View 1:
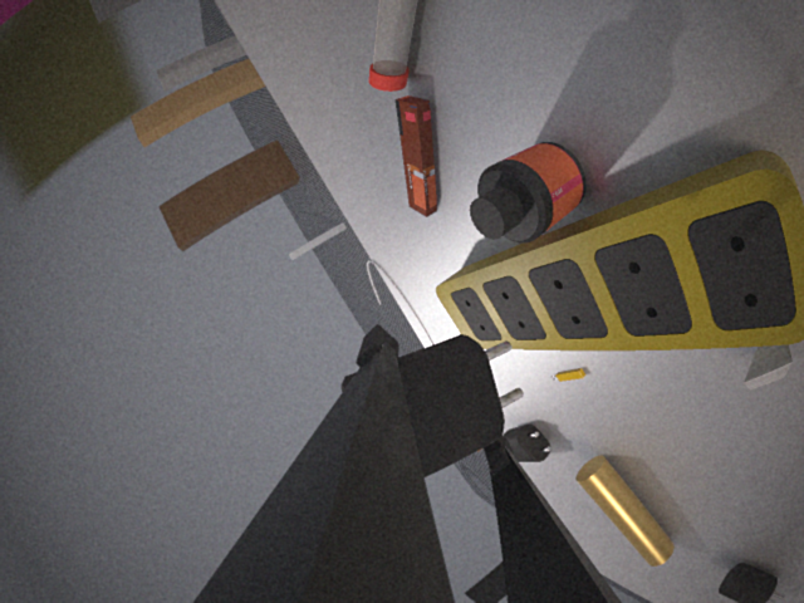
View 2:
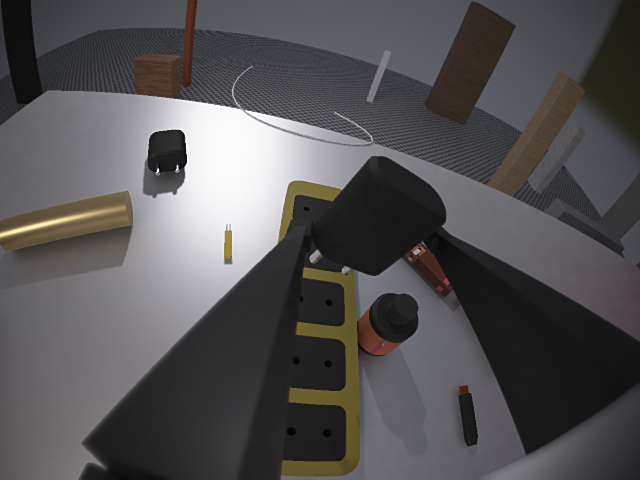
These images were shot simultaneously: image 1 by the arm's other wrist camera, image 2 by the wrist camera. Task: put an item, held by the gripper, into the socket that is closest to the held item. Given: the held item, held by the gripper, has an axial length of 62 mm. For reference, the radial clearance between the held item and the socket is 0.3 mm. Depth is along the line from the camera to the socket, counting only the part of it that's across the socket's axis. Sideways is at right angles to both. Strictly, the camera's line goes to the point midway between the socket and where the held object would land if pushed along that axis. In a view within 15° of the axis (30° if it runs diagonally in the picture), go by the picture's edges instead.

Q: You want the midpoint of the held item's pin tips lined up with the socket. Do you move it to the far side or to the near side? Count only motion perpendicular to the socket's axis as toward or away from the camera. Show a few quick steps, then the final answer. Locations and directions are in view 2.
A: View 2: tip at (329, 266), socket at (314, 300)
View 1: tip at (515, 369), socket at (567, 302)
Let g be the gap along the axis, d the offset away from view 2's camera, and s the offset to the right in view 2
s ≈ -1.0 mm
In view 2 it looks 18.8 mm out along the axis: 0.51 g + 0.86 d = 18.8
In view 1 it looks 31.3 mm out along the axis: 0.75 g + 0.44 d - 0.49 s = 31.3
Solving: g = 43.3 mm, d = -3.8 mm
Answer: Far side

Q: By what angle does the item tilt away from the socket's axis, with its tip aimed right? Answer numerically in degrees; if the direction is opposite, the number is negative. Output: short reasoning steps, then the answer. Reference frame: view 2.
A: Tip at (329, 266)
50 mm back along its center line: (395, 204)
If it were straight, that would be at (363, 192)
The difference has a component of 34.1 px right
At about 2.55 px/mm, that's 34.1 / 2.55 = 13.4 mm
Its tail end leans asin(13.4 / 50) = 16° that way, so its tip points left
Answer: -16
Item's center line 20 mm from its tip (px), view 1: (472, 390)
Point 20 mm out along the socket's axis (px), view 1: (542, 328)
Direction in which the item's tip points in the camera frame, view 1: [0.90, -0.28, 0.34]
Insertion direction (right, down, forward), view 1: [0.78, -0.54, 0.33]
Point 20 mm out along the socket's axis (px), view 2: (322, 284)
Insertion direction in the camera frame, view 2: [-0.24, 0.63, 0.74]
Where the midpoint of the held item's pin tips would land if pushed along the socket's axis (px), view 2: (310, 305)
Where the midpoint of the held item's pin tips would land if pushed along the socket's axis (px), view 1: (575, 306)

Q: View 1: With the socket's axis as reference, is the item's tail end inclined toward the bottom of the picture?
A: No

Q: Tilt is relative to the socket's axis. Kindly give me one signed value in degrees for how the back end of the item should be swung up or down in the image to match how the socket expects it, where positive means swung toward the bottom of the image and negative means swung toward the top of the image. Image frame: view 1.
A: +14°
